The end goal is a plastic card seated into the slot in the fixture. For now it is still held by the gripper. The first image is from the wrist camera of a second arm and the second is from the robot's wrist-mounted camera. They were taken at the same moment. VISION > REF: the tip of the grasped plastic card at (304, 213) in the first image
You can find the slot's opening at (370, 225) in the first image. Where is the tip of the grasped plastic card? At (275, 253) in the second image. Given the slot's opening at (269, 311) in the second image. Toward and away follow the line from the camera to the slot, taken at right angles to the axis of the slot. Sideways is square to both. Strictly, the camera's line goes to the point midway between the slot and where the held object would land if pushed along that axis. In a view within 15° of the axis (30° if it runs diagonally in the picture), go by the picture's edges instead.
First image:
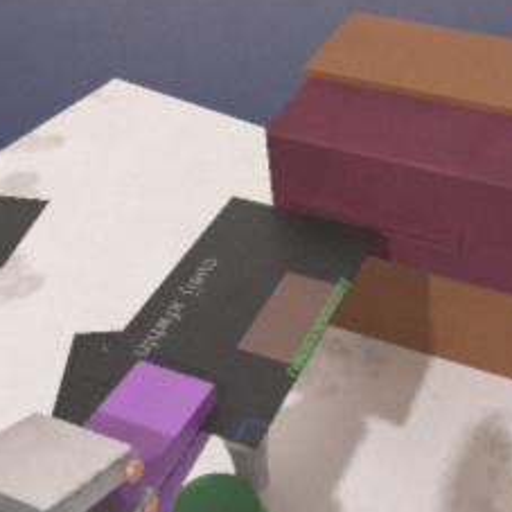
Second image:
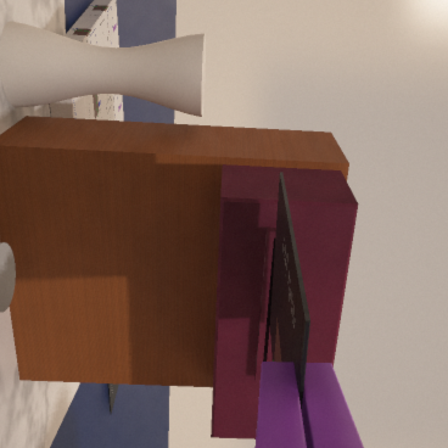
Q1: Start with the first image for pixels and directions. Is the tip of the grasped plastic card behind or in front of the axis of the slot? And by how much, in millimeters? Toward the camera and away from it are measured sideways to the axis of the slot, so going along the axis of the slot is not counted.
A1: 9.8 mm behind

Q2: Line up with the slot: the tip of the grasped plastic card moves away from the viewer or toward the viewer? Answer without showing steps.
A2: toward

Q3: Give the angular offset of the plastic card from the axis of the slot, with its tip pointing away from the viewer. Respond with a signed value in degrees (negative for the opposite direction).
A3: -1

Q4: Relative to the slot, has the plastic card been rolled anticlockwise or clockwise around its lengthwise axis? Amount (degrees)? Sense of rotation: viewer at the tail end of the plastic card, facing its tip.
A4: 1 degree anticlockwise

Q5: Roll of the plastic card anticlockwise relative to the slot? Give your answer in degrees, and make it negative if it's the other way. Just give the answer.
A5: 1
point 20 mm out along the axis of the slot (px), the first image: (347, 264)
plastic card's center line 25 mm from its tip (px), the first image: (270, 262)
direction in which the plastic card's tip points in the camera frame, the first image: [0.37, -0.61, 0.70]
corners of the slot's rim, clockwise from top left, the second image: (273, 241), (277, 241), (265, 373), (262, 373)
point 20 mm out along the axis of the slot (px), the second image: (272, 343)
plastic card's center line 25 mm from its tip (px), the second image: (279, 291)
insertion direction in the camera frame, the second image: [-0.01, -0.47, 0.88]
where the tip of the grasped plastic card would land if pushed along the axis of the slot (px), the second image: (275, 250)
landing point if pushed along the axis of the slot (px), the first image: (307, 209)
